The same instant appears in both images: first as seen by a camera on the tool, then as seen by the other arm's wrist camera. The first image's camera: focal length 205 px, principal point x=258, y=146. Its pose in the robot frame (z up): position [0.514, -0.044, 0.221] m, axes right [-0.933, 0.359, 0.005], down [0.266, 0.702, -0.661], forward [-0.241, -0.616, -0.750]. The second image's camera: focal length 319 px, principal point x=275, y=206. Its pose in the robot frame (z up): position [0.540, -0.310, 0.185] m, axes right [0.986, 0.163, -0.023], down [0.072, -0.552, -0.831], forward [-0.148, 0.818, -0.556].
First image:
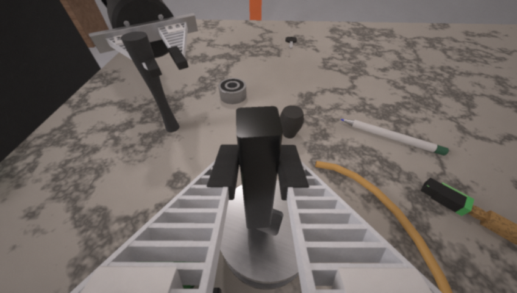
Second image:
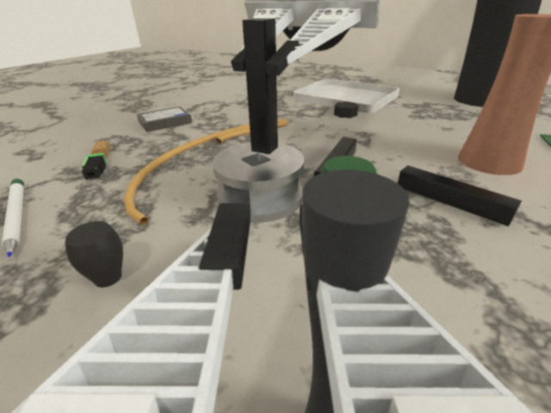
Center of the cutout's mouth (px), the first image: x=268, y=219
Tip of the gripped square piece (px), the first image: x=257, y=216
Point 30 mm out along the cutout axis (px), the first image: x=270, y=199
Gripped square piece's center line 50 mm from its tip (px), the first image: x=258, y=173
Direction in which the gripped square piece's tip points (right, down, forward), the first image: [-0.01, 0.66, 0.75]
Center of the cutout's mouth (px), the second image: x=255, y=159
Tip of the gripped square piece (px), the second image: x=264, y=148
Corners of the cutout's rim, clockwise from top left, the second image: x=239, y=159, x=258, y=152, x=272, y=159, x=253, y=167
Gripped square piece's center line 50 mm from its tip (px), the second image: x=261, y=77
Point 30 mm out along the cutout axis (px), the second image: x=253, y=121
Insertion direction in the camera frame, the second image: [0.02, 0.83, 0.56]
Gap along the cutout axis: 10 mm
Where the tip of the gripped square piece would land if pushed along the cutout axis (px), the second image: x=265, y=160
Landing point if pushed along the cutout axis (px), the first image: x=257, y=221
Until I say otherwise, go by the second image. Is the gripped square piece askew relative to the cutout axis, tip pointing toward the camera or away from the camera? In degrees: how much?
0°
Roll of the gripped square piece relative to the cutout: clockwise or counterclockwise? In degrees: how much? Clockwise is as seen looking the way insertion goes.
Counterclockwise, 25°
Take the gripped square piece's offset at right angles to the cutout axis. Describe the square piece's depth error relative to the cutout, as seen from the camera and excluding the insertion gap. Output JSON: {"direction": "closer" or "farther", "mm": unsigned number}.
{"direction": "closer", "mm": 3}
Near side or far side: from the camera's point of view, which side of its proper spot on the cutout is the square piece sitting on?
Near side
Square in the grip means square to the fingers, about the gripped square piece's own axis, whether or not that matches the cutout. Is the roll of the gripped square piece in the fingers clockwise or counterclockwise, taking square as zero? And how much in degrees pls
Counterclockwise, 5°
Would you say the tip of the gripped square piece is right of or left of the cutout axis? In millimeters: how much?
Right, 7 mm
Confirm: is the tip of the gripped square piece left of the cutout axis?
No
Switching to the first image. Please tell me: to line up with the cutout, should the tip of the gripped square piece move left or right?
Right
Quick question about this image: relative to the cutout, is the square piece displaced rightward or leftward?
It's displaced leftward.
